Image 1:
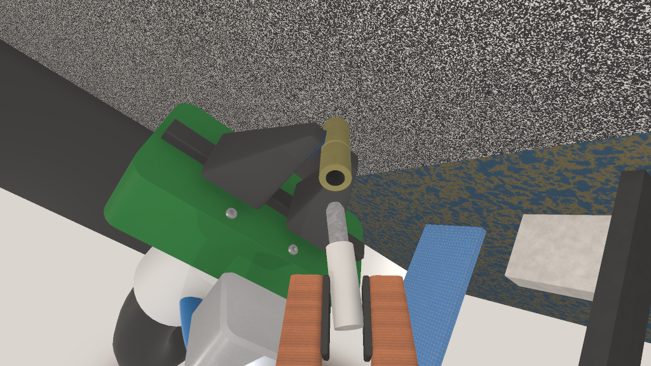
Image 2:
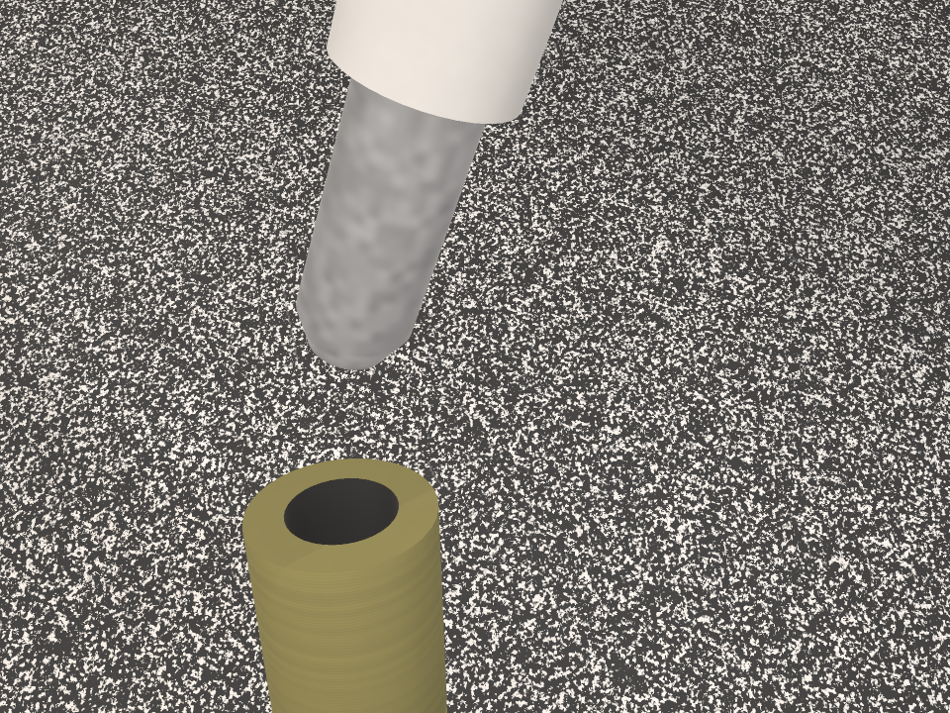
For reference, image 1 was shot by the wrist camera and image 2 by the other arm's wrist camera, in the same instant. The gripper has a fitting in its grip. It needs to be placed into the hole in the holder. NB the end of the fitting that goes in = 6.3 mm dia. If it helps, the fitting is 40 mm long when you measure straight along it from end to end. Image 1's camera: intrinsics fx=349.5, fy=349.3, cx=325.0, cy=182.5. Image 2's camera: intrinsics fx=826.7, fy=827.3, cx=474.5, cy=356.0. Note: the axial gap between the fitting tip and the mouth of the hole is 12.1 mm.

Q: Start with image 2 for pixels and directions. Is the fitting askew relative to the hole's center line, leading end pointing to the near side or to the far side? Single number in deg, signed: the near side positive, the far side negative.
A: -15

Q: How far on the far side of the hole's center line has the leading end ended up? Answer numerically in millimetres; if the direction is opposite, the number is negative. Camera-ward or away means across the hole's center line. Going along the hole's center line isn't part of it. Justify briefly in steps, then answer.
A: Image 2: leading end at [346, 345], hole at [341, 509]
Image 1: leading end at [334, 204], hole at [335, 178]
Let g be the gap along the axis, d the offset away from image 2's camera, and s the offset to the right in image 2
s ≈ 1.1 mm
In image 2 it looks 8.7 mm out along the axis: 0.83 g + 0.56 d - 0.01 s = 8.7
In image 1 it looks 9.1 mm out along the axis: 0.59 g - 0.7 d + 0.41 s = 9.1
Solving: g = 12.0 mm, d = -2.2 mm
So: -2.2

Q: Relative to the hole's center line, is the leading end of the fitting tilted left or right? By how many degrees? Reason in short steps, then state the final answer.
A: Leading end at [346, 345]
10 mm back along its center line: [394, 182]
If it were straight, that would be at [329, 159]
The difference has a component of 60.5 px right
At about 20.77 px/mm, that's 60.5 / 20.77 = 2.9 mm
Its back end leans asin(2.9 / 10) = 17° that way, so its leading end points left
So: Left, 17 deg

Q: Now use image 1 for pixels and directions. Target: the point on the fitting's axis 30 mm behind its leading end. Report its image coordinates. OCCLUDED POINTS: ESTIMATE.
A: [345, 292]

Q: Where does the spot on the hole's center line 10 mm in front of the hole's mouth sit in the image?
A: [335, 195]

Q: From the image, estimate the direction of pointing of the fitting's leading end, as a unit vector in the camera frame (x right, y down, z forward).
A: [-0.09, -0.85, 0.52]

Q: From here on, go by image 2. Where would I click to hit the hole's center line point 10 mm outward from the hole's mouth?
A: [327, 364]

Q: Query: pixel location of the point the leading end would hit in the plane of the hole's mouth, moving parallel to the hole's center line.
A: [362, 528]

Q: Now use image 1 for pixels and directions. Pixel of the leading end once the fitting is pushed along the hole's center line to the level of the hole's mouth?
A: [334, 183]

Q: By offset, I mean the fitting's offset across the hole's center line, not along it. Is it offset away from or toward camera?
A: Away

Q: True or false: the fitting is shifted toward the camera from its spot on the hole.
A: False
